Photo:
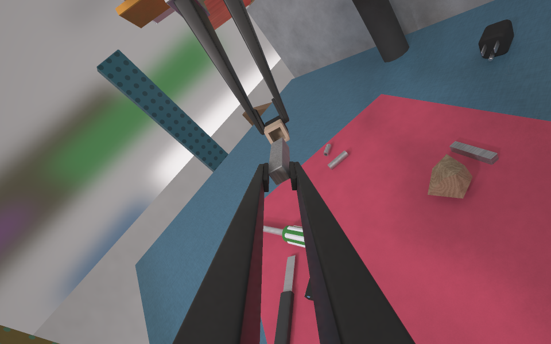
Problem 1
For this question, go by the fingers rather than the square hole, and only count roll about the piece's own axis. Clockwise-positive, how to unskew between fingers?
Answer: +29°
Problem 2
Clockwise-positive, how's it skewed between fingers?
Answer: -29°
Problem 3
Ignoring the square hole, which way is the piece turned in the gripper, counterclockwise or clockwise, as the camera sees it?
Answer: It's turned counterclockwise in the gripper.
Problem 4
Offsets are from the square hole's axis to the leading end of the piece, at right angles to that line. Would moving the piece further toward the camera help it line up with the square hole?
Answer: Yes
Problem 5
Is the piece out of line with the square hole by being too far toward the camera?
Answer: No
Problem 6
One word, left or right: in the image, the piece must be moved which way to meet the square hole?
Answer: left
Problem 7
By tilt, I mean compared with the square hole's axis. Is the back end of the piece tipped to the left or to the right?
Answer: left
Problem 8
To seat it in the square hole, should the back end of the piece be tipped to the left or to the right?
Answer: right
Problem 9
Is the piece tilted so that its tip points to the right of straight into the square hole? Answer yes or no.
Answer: yes
